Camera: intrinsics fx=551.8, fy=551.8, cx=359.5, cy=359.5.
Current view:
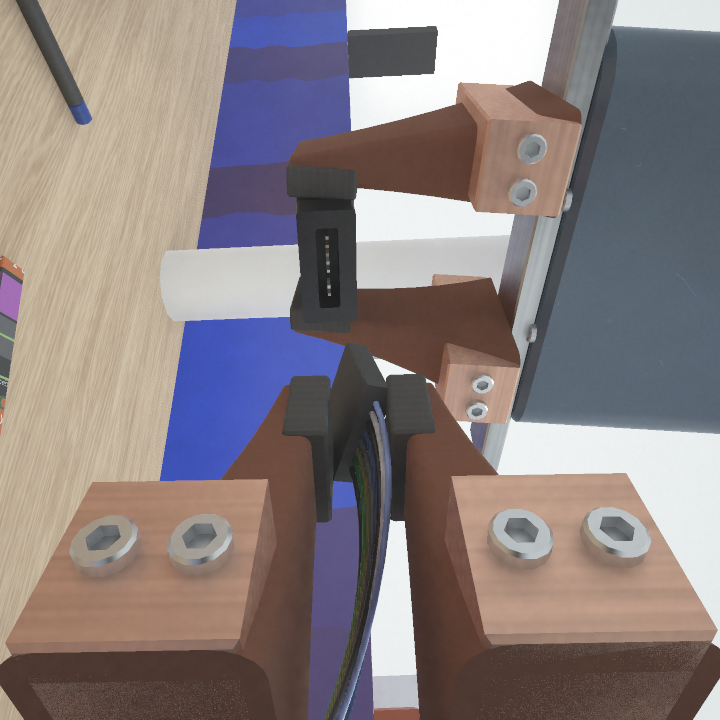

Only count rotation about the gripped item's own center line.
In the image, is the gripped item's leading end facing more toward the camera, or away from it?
away

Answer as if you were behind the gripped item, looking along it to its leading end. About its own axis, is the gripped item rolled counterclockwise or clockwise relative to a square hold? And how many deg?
18 deg clockwise

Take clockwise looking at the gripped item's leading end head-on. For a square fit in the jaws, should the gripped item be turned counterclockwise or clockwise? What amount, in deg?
18 deg clockwise

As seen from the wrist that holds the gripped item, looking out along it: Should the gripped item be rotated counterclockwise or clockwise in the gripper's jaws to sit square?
counterclockwise

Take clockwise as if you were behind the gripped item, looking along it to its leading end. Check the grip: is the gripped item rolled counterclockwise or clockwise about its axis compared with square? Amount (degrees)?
18 deg clockwise
